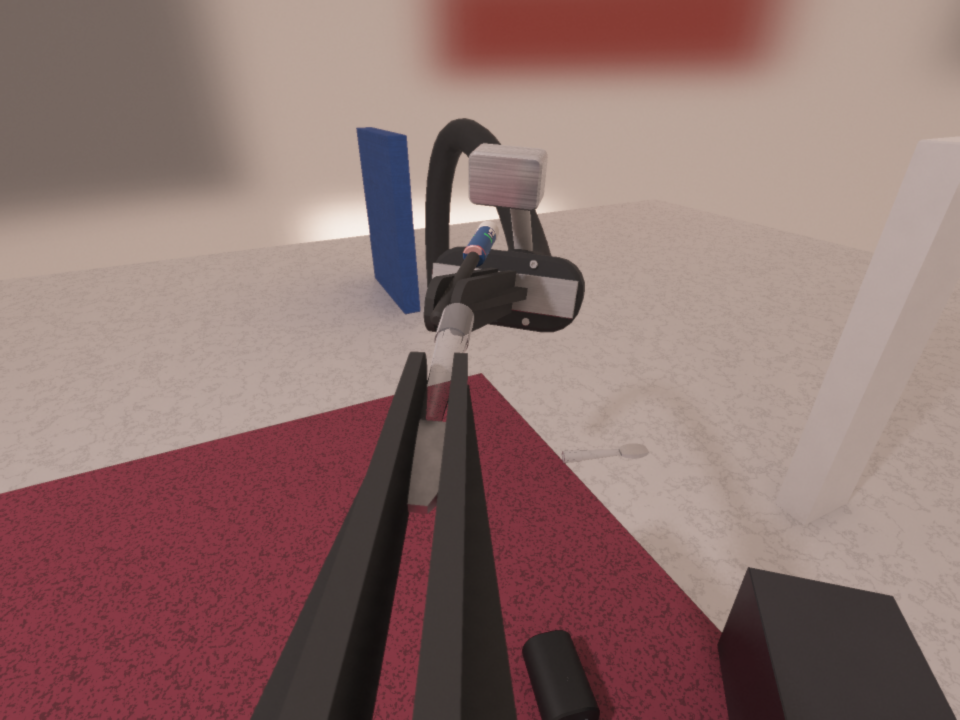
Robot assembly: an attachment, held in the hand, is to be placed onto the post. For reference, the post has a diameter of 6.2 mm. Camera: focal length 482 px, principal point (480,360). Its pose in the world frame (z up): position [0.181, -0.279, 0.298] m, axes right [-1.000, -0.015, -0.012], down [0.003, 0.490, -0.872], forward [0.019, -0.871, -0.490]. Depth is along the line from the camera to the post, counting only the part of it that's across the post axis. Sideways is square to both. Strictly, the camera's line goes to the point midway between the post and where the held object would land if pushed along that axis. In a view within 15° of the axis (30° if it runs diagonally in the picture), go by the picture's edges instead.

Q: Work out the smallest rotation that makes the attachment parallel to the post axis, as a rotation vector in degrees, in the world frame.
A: [2, -1, -6]
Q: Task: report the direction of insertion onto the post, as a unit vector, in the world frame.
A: [-0.20, -0.98, 0.09]
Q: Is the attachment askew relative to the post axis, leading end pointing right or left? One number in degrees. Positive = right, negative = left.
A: -6
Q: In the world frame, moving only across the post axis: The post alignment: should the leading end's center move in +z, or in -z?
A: -z
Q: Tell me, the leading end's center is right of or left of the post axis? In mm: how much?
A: 6.0 mm right
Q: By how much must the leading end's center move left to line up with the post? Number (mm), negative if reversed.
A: 6.0
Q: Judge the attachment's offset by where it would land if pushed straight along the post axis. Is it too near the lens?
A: Yes
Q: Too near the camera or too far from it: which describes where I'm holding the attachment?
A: Too near the camera.
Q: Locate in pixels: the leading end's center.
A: (458,316)
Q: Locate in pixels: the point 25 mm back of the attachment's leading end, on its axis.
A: (446,359)
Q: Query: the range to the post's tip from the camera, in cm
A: 18.1 cm
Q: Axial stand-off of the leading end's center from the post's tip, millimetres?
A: 8.7 mm
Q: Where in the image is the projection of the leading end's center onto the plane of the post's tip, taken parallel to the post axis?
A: (464,304)
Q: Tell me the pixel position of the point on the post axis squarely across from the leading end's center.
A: (430,332)
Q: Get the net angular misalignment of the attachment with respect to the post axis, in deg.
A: 7
